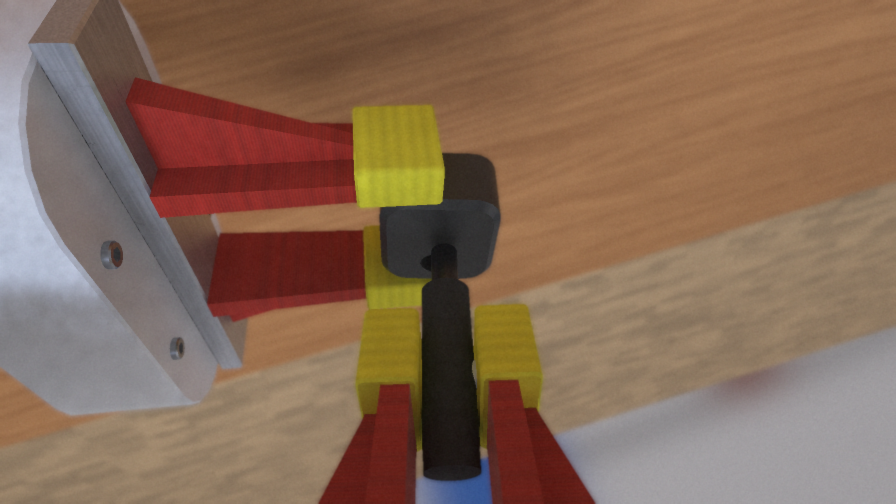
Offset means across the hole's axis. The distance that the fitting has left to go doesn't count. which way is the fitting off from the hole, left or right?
right
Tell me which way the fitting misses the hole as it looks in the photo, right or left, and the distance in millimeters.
Right, 2 millimeters
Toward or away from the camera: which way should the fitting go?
Away from the camera
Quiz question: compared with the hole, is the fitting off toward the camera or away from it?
Toward it
